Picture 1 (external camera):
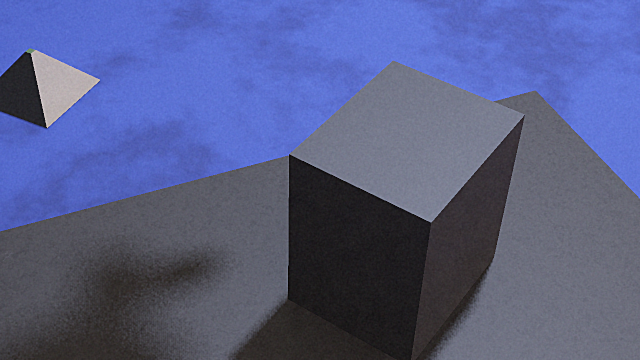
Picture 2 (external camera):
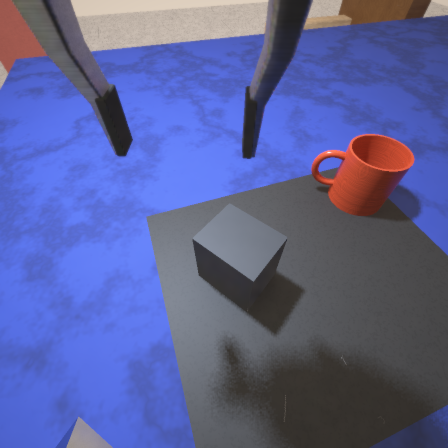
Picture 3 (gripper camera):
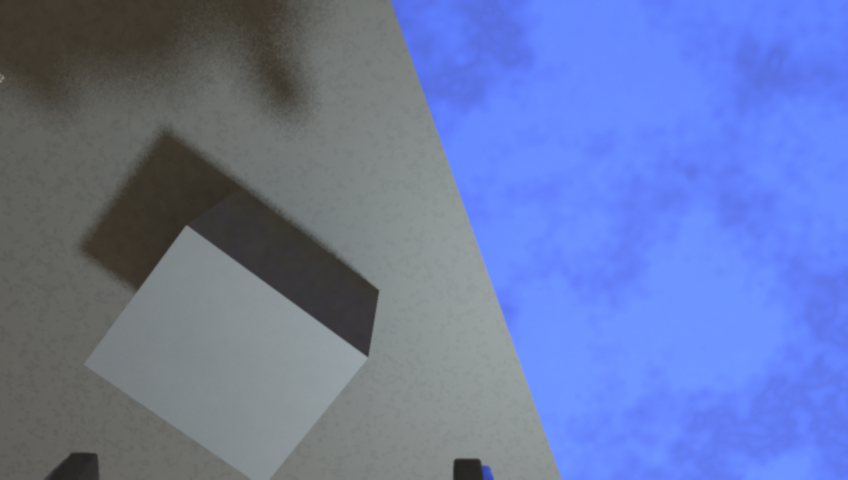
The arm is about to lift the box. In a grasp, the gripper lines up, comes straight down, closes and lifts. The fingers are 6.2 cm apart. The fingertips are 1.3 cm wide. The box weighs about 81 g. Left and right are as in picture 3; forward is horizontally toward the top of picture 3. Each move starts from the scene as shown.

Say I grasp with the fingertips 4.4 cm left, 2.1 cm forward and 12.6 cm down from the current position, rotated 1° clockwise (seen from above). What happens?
It slips out as the fingers close.

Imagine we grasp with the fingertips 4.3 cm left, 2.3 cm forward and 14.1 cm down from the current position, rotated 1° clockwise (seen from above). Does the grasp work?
No.
